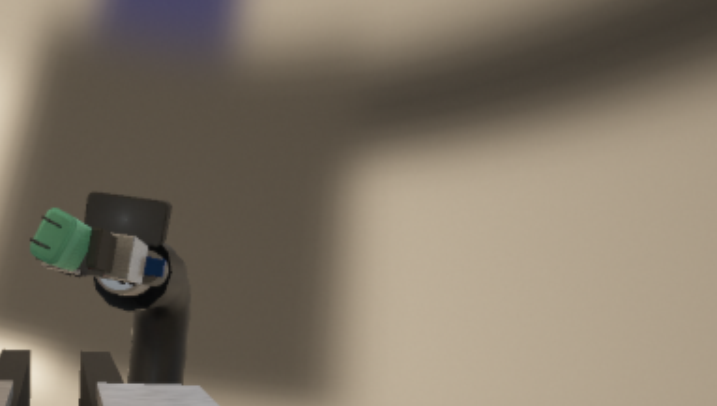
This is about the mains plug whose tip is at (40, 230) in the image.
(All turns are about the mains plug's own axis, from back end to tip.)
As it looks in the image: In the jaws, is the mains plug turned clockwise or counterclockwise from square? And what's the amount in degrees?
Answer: clockwise, 20°
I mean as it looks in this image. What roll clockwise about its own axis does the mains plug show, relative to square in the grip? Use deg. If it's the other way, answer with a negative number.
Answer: 20
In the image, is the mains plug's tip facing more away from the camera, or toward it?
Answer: toward
